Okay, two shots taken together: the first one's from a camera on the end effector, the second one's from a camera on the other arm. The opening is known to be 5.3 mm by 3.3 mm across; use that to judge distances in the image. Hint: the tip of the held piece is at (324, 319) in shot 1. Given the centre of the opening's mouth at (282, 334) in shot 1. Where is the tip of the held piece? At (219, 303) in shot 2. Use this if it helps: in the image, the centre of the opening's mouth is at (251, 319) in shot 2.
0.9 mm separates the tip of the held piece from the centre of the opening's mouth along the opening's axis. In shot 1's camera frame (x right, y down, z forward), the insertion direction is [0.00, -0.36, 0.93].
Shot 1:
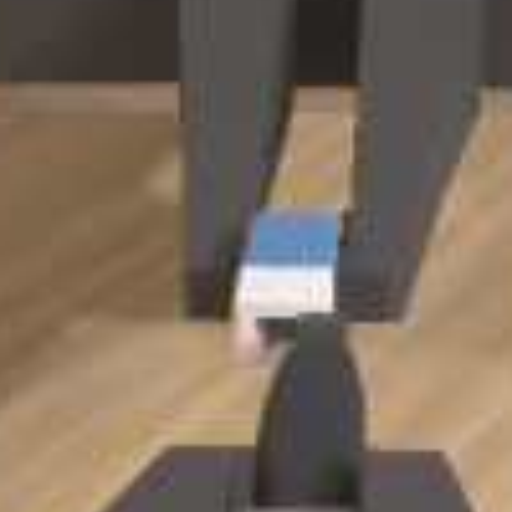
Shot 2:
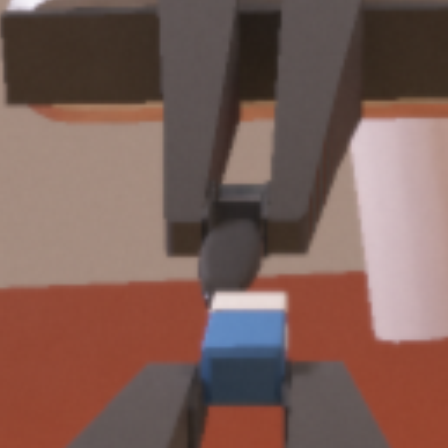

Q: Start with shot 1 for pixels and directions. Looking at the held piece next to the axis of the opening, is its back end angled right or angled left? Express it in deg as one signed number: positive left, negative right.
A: 0
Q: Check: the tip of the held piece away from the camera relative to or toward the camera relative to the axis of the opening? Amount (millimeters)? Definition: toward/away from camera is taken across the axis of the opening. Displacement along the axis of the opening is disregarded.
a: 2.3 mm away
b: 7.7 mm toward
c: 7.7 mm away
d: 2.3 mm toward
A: d
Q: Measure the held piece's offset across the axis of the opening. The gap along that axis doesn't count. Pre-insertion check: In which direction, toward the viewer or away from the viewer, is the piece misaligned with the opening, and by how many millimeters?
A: Toward the viewer, 2.3 mm
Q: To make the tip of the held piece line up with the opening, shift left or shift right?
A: left
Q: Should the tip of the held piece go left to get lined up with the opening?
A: yes
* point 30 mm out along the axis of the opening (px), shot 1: (261, 482)
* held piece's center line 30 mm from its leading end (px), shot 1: (308, 467)
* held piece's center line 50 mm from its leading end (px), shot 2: (240, 219)
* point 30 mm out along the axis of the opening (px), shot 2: (259, 262)
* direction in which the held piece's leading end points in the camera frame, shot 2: [-0.01, 0.19, -0.98]
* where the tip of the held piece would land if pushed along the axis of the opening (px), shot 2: (218, 305)
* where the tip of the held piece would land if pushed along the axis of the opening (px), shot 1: (325, 316)
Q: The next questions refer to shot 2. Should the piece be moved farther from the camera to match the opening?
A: Yes
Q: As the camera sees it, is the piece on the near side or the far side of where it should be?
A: the near side
